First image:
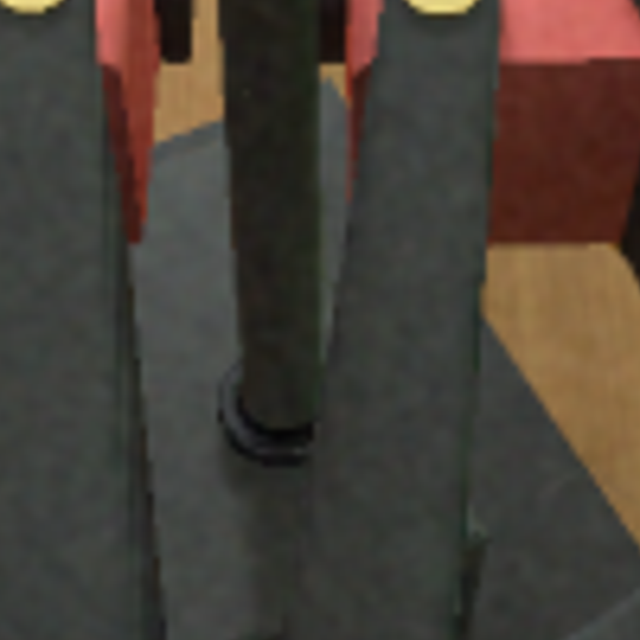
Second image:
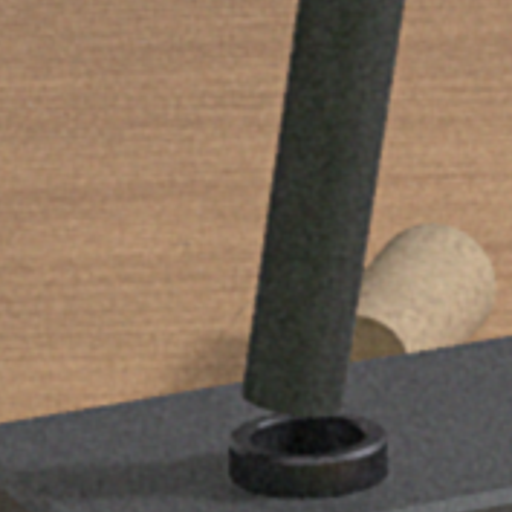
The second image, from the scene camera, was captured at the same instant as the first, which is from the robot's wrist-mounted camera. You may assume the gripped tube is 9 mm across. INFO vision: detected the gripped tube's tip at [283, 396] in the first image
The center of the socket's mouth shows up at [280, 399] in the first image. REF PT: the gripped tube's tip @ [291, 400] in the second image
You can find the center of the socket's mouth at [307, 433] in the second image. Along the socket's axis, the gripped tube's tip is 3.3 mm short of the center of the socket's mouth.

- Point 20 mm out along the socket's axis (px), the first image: [277, 313]
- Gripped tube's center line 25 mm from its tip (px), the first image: [277, 250]
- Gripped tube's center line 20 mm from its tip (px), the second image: [324, 178]
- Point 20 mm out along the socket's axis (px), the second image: [301, 212]
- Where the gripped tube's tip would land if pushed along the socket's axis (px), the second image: [292, 435]
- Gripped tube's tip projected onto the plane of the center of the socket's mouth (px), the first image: [283, 409]

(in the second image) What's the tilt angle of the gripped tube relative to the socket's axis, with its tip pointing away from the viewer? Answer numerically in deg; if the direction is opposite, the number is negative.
0

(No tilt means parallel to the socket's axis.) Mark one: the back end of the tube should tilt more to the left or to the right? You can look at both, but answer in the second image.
left

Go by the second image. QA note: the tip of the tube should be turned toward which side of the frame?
Right
